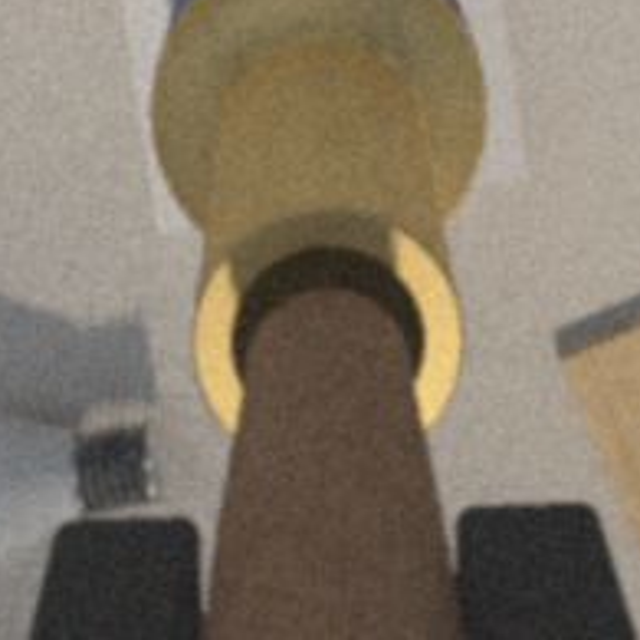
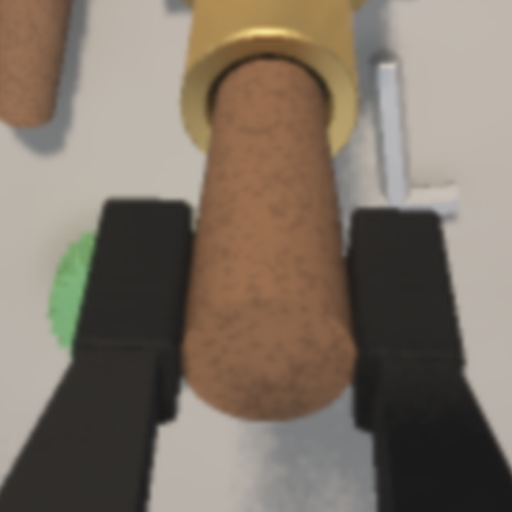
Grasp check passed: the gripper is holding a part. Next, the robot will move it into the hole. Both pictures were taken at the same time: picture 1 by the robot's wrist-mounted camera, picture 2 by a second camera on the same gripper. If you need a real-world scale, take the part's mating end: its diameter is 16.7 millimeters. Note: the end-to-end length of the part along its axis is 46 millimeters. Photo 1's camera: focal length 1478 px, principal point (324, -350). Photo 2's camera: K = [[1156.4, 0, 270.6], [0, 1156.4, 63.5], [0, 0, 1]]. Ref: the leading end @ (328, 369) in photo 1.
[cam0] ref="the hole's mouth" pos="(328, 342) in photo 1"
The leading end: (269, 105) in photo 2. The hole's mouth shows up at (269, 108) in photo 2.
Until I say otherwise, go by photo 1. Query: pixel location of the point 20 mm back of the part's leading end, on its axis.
(330, 512)
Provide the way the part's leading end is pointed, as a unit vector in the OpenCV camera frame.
[0.00, -0.05, 1.00]
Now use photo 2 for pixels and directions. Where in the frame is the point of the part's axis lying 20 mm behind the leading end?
(269, 199)
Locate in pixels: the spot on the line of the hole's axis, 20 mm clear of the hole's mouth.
(266, 200)
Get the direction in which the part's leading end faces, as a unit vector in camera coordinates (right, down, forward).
[0.00, -0.53, 0.85]
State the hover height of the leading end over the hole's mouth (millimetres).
1.6
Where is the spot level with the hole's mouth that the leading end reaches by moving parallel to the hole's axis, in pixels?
(269, 98)
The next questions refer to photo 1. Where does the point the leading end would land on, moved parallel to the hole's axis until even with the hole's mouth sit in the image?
(328, 360)
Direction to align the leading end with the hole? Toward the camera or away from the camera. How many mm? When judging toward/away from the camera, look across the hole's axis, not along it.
1.6 mm toward
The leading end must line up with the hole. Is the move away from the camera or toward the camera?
Toward
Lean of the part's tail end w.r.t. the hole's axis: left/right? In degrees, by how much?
1° left
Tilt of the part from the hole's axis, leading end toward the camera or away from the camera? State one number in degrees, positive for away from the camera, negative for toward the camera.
+1
